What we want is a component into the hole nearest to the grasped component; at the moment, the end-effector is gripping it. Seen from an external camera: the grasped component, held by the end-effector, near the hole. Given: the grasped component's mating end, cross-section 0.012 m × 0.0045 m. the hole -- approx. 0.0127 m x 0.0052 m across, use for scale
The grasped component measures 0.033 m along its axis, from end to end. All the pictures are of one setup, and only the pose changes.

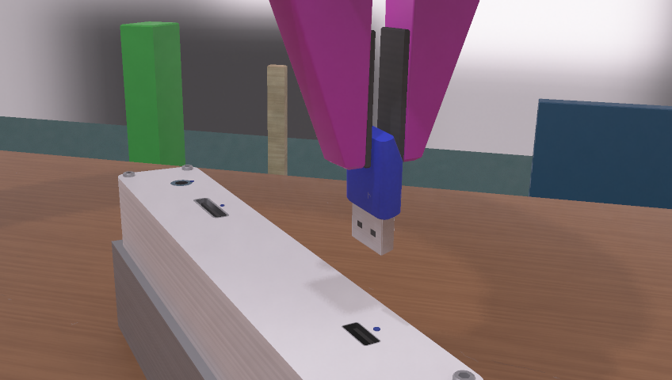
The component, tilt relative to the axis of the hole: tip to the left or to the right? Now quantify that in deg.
1° right
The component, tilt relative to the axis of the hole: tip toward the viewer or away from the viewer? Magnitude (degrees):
14° away
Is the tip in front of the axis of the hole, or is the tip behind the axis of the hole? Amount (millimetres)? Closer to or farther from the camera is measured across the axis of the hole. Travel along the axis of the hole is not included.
3.8 mm in front
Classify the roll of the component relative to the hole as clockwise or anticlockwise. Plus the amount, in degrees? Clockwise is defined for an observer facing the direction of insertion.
10° anticlockwise
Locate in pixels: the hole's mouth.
[360, 333]

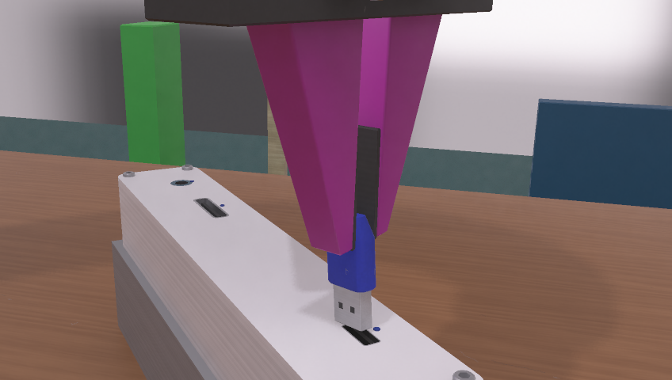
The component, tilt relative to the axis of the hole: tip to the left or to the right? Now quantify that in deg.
4° right
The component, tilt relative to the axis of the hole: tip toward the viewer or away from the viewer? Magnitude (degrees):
6° toward
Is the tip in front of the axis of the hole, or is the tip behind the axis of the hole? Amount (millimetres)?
3.8 mm behind
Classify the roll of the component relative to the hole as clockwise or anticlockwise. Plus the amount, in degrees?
10° anticlockwise
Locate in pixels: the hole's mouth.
[360, 333]

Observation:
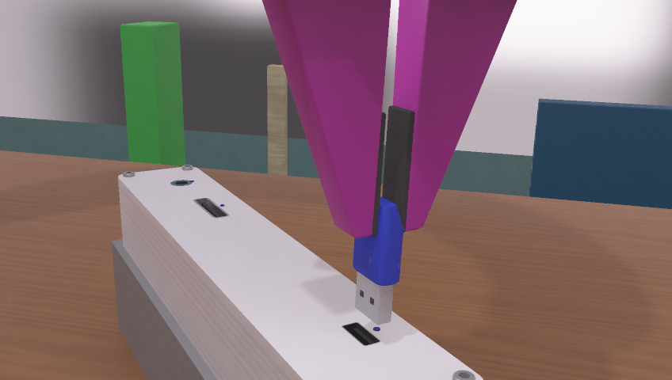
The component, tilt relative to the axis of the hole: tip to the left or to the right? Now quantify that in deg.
2° left
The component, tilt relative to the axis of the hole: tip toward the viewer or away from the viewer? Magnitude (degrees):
1° toward
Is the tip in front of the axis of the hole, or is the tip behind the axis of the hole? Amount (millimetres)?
4.2 mm in front
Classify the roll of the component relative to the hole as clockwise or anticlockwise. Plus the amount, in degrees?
0°
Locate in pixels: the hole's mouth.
[360, 333]

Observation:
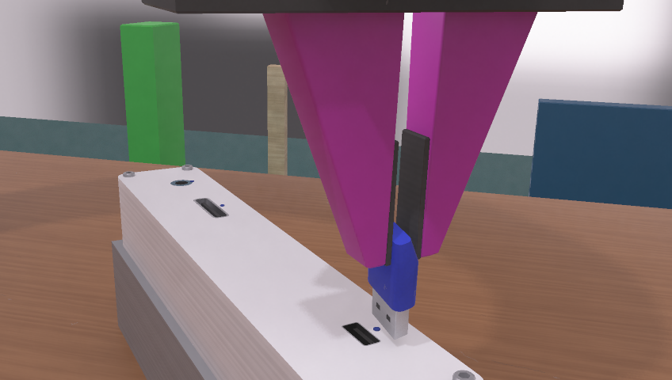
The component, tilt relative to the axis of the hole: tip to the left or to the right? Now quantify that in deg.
0°
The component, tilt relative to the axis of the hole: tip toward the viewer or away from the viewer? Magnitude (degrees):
18° away
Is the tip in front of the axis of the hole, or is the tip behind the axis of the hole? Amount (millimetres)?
1.9 mm in front
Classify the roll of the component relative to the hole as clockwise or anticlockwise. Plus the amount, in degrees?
0°
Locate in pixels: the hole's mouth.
[360, 333]

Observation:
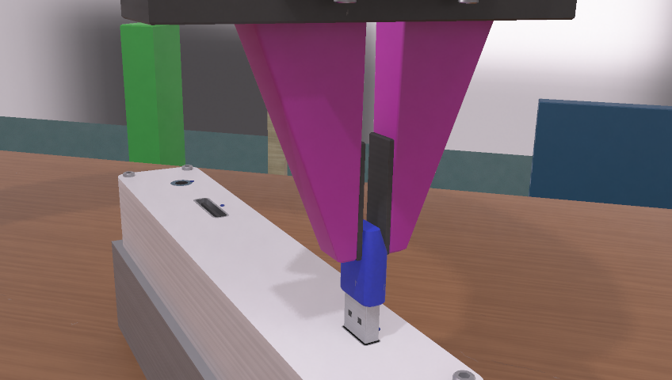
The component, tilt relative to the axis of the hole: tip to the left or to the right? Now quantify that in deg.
0°
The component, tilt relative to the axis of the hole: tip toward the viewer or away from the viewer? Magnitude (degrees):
0°
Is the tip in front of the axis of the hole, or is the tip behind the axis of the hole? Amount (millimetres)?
0.0 mm
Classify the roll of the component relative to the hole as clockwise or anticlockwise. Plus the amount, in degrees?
0°
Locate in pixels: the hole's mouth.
[360, 333]

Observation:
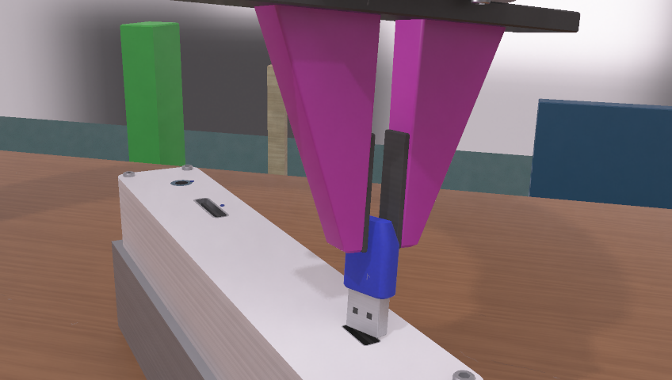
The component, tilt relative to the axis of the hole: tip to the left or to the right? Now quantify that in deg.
2° left
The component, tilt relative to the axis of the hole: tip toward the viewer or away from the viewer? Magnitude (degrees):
6° toward
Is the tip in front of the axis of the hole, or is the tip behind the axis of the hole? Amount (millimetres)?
1.1 mm behind
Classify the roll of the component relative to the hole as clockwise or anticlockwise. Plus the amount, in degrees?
17° anticlockwise
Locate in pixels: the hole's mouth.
[360, 333]
